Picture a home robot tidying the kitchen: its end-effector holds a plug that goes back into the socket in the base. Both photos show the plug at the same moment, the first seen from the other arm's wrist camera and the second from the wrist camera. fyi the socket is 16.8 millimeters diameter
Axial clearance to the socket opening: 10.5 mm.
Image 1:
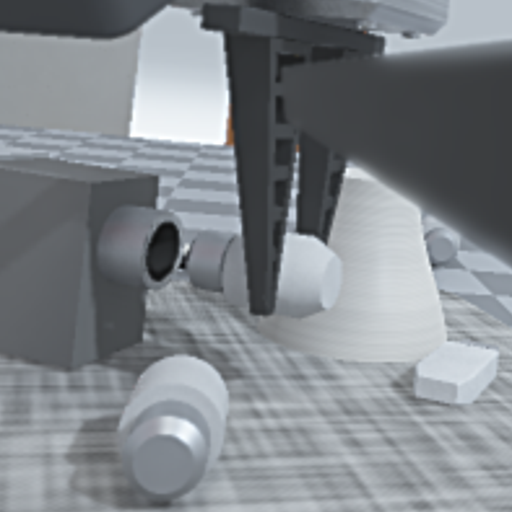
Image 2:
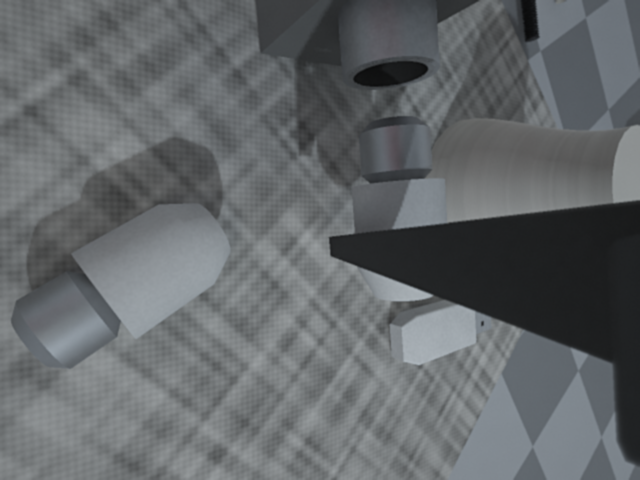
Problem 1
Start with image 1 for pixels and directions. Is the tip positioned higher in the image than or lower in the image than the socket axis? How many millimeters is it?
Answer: 0 mm
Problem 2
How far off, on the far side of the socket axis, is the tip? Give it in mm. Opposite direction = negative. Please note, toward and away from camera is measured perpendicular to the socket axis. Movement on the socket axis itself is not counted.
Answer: 0
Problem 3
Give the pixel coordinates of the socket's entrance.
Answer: [163, 250]
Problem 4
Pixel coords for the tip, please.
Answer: [196, 257]
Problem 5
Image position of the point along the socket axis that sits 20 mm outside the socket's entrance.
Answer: [227, 262]
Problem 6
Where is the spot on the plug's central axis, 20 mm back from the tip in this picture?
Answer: [262, 269]
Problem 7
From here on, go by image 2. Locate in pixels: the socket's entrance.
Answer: [390, 74]
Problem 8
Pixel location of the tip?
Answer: [393, 122]
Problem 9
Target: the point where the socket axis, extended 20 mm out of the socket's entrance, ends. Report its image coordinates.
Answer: [395, 164]
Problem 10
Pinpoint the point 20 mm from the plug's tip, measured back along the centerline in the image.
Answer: [398, 209]
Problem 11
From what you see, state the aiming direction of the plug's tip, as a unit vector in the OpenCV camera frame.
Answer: [-0.08, -0.99, -0.07]
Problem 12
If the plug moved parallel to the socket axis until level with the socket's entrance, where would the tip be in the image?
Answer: [390, 74]
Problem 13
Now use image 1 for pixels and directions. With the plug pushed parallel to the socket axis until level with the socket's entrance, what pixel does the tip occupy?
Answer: [163, 251]
